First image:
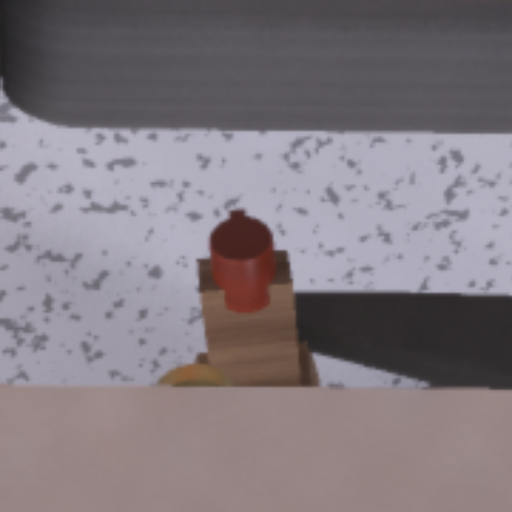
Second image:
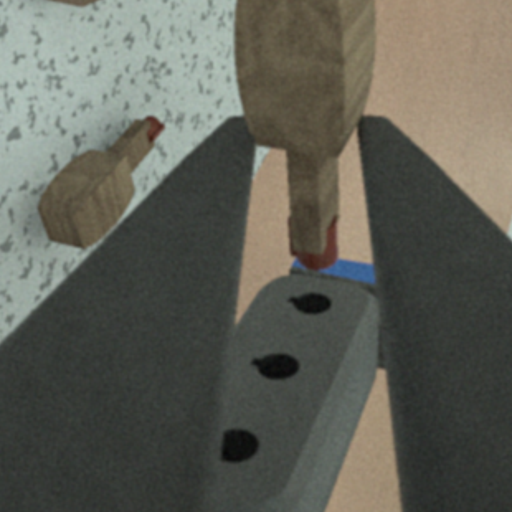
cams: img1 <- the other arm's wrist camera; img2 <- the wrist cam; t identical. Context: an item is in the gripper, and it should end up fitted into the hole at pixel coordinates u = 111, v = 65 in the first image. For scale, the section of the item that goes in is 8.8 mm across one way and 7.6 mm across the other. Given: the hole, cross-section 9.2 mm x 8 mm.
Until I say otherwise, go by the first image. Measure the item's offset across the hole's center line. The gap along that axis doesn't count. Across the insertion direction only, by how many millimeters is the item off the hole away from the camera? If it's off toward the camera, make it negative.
-4.6 mm
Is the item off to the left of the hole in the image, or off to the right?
It's off to the right.
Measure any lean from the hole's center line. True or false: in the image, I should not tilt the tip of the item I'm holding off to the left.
True
